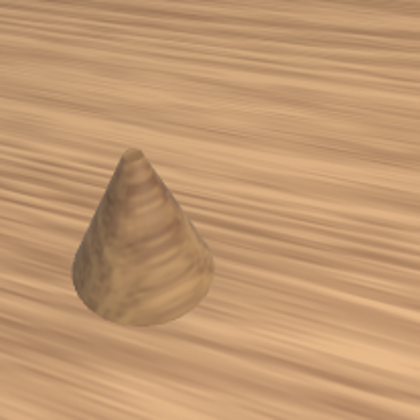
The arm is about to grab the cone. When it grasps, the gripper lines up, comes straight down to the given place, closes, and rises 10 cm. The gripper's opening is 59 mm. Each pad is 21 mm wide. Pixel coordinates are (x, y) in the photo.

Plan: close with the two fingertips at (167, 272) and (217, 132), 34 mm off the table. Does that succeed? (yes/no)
no
